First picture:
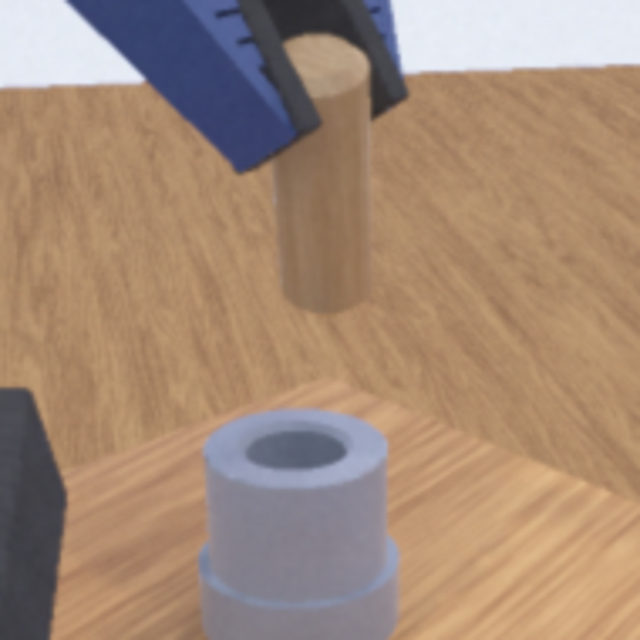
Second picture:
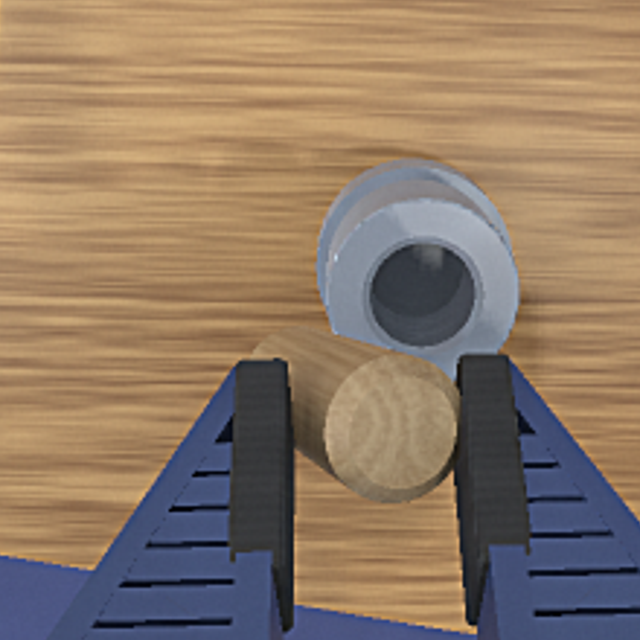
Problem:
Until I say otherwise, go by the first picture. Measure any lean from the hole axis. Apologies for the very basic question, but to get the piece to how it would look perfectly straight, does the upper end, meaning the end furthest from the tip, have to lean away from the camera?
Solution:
Yes

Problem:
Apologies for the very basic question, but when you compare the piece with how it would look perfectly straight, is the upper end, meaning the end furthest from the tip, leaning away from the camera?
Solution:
No

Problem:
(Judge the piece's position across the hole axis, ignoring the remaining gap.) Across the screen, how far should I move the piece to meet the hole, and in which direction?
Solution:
5.9 mm to the left

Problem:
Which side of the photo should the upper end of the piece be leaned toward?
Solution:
The right.

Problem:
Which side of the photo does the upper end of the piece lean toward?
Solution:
The left.

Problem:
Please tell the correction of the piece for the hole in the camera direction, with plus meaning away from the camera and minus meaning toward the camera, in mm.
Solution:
-19.6 mm

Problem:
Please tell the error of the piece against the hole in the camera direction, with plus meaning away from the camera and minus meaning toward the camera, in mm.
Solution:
+19.6 mm
